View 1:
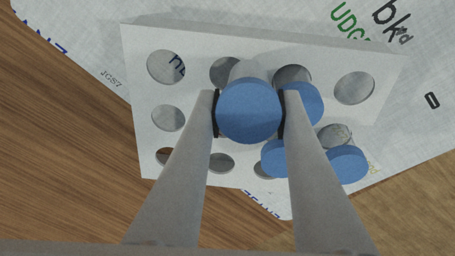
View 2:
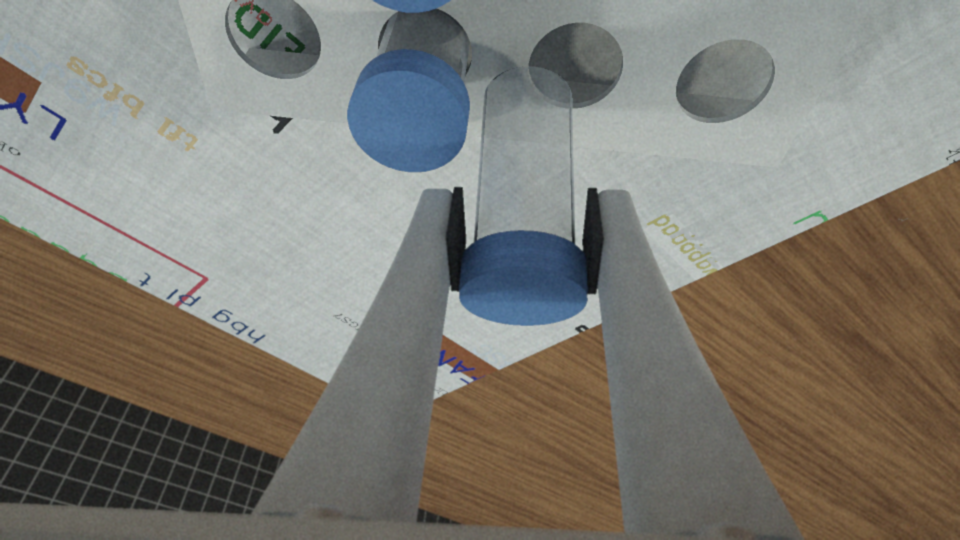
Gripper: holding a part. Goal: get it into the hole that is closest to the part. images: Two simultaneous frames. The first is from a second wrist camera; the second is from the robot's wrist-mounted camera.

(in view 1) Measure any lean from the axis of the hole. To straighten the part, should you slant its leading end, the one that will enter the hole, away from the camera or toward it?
toward
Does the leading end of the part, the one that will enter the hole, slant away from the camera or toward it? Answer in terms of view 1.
away
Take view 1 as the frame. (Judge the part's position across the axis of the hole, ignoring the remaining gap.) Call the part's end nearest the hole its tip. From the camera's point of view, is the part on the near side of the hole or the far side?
The near side.
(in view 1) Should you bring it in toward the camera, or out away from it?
Out away from it
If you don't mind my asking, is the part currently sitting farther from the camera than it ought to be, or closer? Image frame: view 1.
closer
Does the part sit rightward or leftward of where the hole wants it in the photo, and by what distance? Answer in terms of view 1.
Rightward, 10.2 mm
